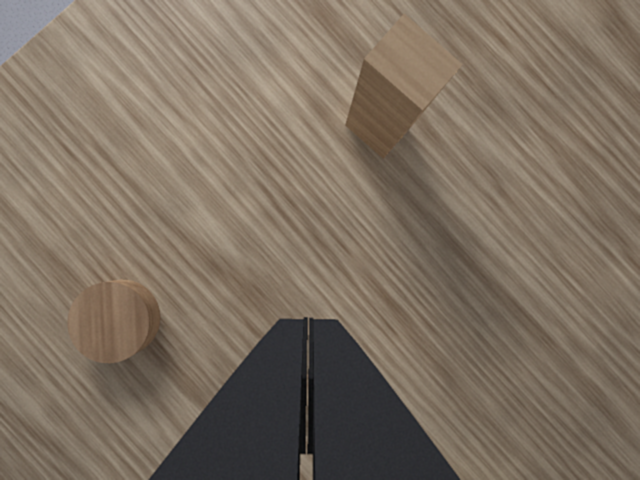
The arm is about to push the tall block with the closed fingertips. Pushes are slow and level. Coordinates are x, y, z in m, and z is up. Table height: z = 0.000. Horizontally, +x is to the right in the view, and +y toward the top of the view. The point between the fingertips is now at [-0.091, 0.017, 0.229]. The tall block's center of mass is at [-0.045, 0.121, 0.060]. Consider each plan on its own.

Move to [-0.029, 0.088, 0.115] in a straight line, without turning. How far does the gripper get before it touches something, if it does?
All the way

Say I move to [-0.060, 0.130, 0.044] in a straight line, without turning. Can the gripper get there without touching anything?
No

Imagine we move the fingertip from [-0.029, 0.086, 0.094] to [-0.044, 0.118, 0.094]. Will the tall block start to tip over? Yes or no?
Yes

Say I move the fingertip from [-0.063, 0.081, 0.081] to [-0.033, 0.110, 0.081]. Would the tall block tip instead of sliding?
Yes

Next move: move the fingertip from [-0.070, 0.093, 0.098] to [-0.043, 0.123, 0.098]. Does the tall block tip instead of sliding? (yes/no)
yes

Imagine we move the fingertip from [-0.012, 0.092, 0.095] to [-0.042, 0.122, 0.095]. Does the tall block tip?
Yes
